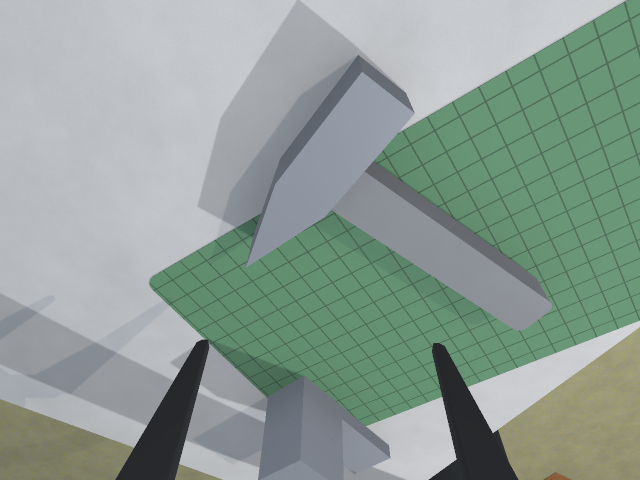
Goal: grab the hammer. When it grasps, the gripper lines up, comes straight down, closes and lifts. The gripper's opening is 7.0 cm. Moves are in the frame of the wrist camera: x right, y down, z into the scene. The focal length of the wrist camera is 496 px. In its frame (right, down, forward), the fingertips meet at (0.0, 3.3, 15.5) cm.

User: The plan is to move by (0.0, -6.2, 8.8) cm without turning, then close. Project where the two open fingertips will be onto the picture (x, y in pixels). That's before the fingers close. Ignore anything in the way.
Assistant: (248, 179) and (390, 181)

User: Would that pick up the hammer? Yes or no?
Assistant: No
